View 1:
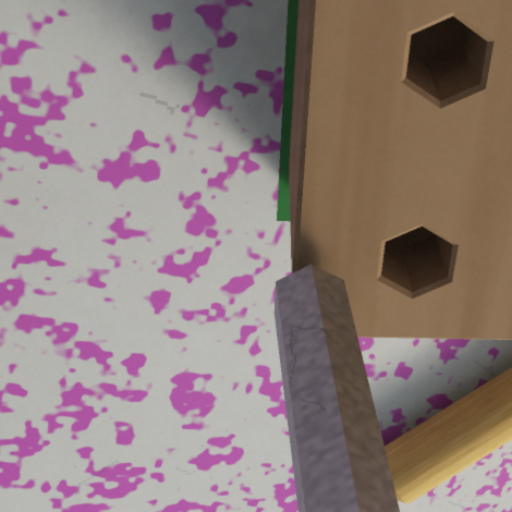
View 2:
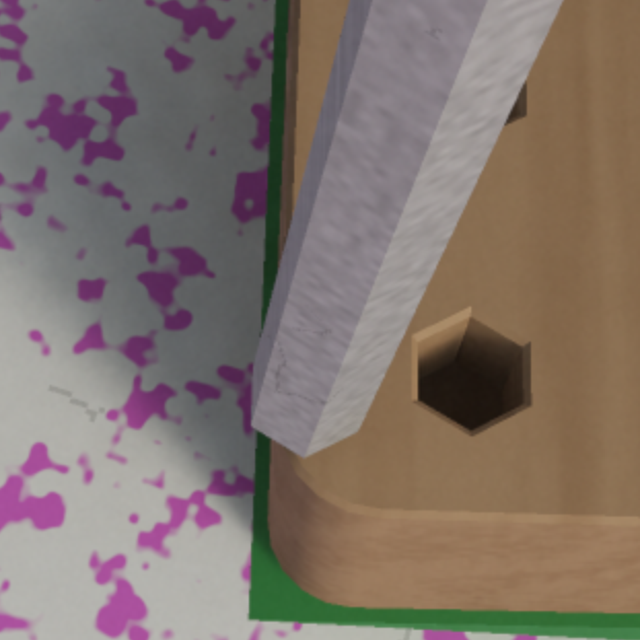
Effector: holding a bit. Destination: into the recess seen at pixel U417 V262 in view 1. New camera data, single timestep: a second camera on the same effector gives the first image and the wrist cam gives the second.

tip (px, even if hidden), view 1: [308, 294]
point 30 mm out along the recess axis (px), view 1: [463, 453]
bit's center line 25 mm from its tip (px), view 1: [338, 457]
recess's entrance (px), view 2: [471, 370]
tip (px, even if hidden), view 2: [304, 401]
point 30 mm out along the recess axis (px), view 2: [543, 186]
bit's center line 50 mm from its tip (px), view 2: [442, 24]
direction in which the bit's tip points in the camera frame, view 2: [-0.23, 0.35, 0.91]
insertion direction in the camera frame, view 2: [-0.16, 0.35, 0.92]
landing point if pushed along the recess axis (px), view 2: [303, 410]
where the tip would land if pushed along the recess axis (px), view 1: [308, 285]
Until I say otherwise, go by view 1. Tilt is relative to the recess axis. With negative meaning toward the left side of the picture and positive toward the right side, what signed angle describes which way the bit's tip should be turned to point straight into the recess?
+4°
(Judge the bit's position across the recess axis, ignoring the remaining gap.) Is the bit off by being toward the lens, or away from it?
Away from the lens, 0.9 mm.
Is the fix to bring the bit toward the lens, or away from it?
Toward the lens, 0.9 mm.
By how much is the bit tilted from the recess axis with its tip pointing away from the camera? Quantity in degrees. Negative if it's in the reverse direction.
-1
